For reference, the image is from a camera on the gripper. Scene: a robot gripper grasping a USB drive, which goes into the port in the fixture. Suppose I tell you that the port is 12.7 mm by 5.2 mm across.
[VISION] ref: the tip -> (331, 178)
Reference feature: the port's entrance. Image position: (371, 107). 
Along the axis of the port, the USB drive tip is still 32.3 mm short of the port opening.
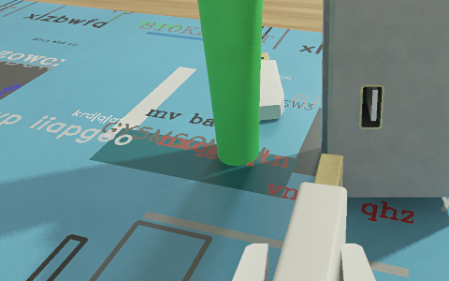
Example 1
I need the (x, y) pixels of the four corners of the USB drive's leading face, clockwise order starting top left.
(321, 152), (343, 155), (341, 203), (320, 200)
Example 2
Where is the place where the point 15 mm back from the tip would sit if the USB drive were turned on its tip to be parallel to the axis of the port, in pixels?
(336, 235)
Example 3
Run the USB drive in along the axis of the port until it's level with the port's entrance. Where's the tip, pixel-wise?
(325, 97)
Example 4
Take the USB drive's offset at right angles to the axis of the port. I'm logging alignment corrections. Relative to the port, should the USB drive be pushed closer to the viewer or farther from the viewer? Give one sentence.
It should be pushed farther from the viewer.
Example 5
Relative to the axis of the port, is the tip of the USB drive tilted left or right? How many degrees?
10 deg right
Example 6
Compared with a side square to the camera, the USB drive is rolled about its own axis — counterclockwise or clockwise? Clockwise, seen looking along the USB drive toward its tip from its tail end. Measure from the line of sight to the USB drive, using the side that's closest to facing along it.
counterclockwise
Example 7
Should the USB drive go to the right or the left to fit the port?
It should go to the right.
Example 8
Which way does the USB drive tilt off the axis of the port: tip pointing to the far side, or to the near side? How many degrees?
3 deg to the far side
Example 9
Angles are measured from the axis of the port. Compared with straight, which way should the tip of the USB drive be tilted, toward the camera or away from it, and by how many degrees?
Toward the camera, 3°
